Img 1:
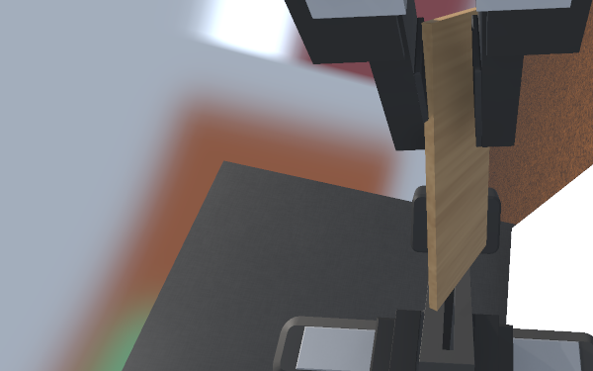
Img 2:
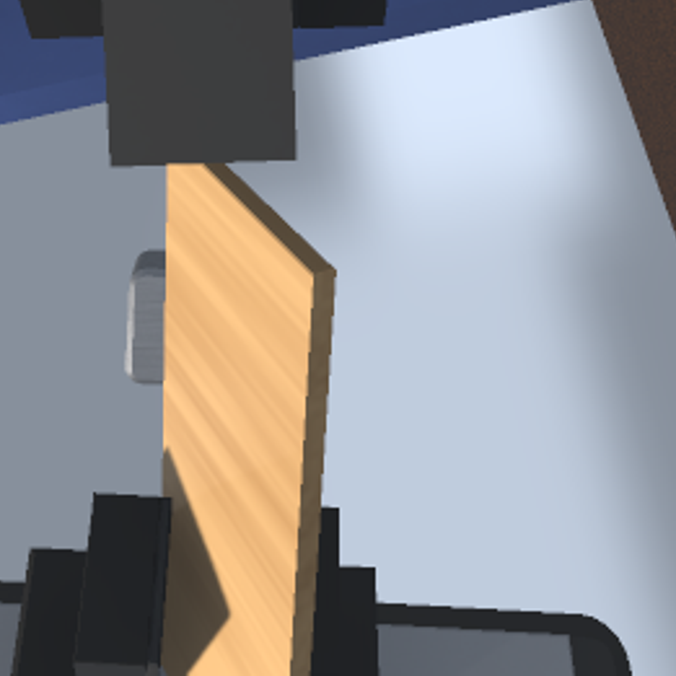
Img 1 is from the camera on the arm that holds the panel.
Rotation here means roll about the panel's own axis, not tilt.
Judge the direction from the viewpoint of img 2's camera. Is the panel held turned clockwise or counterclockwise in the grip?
counterclockwise
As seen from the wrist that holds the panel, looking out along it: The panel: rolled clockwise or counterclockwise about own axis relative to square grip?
clockwise
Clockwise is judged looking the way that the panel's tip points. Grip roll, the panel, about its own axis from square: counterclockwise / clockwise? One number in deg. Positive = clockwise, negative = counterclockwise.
28.6
